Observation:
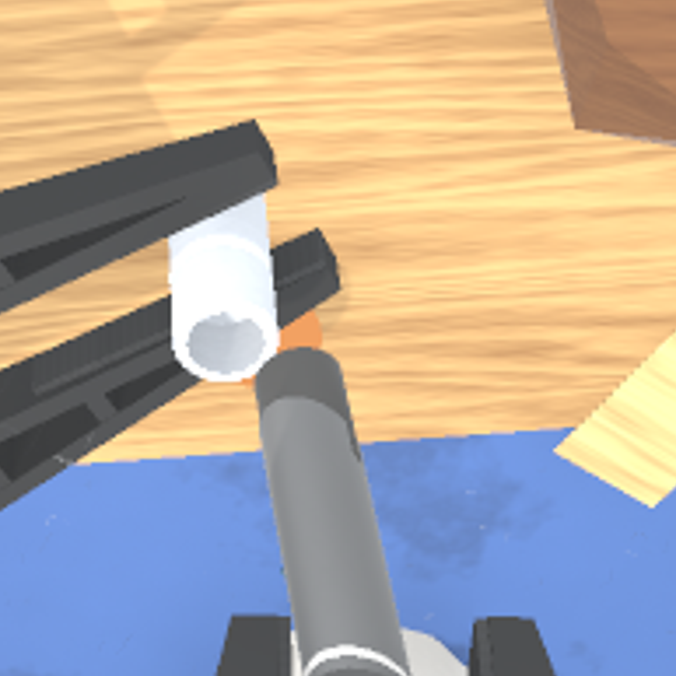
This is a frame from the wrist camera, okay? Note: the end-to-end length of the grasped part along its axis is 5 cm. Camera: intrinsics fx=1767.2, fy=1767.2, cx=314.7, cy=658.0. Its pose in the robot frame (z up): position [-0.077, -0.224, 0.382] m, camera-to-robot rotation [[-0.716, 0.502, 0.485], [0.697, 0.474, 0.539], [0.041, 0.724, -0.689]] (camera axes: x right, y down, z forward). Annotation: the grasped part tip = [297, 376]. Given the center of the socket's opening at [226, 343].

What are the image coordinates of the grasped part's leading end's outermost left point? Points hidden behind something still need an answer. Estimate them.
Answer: [253, 383]
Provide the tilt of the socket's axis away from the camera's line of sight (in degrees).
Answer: 40
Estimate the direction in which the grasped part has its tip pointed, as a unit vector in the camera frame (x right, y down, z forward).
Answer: [-0.16, -0.83, 0.54]
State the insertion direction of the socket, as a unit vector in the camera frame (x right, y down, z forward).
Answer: [-0.08, -0.76, 0.64]
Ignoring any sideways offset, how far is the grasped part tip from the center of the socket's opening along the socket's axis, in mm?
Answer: 20 mm
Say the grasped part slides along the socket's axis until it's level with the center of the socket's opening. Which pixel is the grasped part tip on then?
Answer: [281, 227]
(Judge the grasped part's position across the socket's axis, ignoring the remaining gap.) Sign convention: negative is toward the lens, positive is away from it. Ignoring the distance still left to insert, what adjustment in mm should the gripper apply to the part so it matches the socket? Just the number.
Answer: 12
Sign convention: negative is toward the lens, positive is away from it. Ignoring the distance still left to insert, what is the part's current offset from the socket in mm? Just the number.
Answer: -12
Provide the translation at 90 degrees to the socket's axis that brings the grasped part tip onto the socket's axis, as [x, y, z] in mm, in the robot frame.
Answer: [12.5, 5.4, -0.6]
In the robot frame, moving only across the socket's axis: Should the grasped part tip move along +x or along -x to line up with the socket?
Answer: +x
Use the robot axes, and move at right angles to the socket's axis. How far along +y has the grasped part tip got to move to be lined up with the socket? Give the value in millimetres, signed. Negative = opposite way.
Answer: 5
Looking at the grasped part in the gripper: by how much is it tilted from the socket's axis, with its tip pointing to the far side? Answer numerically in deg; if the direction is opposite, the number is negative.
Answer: -7
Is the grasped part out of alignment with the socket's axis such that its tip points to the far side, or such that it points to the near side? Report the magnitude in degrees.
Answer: 7° to the near side
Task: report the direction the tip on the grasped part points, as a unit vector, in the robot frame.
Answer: [-0.04, -0.21, -0.98]
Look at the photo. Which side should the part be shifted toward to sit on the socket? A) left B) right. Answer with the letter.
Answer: A
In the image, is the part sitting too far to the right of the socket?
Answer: Yes
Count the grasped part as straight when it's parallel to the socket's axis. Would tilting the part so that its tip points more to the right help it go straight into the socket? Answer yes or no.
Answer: yes
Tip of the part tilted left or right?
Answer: Left
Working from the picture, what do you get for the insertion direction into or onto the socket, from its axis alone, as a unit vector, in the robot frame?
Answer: [-0.02, -0.07, -1.00]
